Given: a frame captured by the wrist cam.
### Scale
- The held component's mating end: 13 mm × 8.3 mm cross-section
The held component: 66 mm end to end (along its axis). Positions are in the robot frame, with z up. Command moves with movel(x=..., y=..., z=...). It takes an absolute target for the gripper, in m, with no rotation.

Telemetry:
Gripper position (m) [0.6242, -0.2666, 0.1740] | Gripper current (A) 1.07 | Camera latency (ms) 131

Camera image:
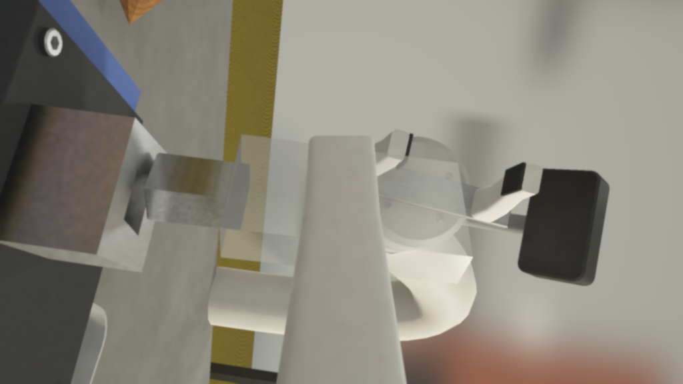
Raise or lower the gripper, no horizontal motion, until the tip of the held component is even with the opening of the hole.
movel(x=0.6242, y=-0.2666, z=0.1729)
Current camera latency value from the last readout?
131 ms
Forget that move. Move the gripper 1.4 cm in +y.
movel(x=0.6242, y=-0.2526, z=0.1740)
